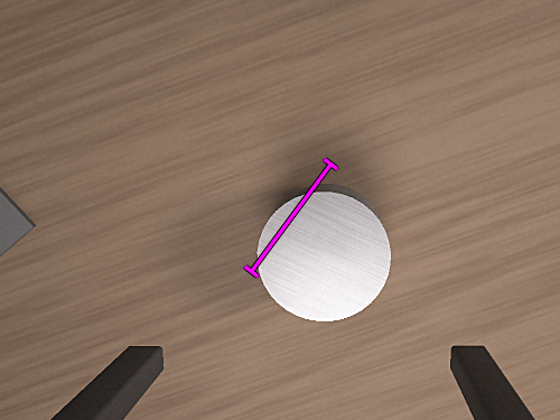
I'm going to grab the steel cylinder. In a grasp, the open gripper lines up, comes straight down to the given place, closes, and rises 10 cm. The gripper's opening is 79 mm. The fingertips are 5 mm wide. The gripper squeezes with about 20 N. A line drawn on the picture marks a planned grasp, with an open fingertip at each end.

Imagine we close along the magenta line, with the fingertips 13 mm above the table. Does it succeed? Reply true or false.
false
